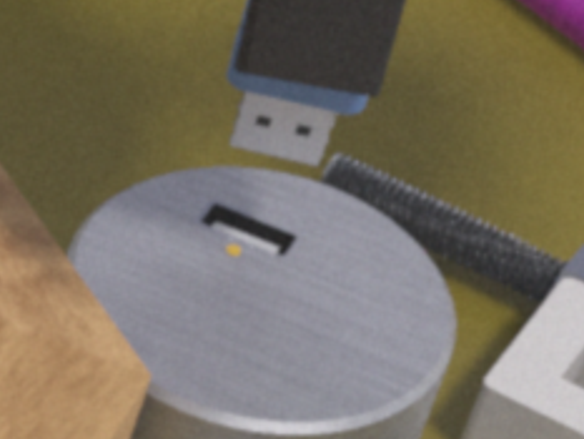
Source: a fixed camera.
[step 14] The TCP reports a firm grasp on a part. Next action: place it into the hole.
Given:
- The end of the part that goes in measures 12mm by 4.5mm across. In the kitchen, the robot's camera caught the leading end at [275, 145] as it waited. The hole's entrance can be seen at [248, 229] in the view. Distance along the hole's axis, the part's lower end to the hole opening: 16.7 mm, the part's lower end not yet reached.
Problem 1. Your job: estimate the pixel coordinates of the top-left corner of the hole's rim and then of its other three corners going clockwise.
[214, 202], [298, 236], [284, 257], [199, 222]
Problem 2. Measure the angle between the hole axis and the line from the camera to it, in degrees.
51 degrees
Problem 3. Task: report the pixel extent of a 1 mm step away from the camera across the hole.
4.6
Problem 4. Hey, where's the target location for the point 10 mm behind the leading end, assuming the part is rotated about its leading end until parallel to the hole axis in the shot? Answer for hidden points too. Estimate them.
[292, 84]
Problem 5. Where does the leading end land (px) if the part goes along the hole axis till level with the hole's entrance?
[249, 240]
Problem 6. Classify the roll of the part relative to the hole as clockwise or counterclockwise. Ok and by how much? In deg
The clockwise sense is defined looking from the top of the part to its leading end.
Counterclockwise, 15 degrees
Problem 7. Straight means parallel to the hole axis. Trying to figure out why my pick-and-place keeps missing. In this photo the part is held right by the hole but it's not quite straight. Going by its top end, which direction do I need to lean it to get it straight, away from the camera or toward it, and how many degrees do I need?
Away from the camera, 6°
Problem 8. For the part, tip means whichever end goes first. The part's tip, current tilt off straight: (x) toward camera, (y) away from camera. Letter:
y
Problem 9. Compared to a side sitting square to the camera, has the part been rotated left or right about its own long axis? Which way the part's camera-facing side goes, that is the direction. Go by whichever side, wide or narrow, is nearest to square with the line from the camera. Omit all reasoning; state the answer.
Right
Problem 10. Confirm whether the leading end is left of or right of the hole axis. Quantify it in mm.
0 mm
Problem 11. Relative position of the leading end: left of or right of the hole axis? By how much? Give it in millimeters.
0 mm
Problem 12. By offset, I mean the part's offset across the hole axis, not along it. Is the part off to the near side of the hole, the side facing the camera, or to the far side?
near
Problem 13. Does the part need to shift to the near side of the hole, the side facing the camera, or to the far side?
far
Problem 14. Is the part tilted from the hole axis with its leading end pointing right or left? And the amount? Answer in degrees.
Left, 2 degrees
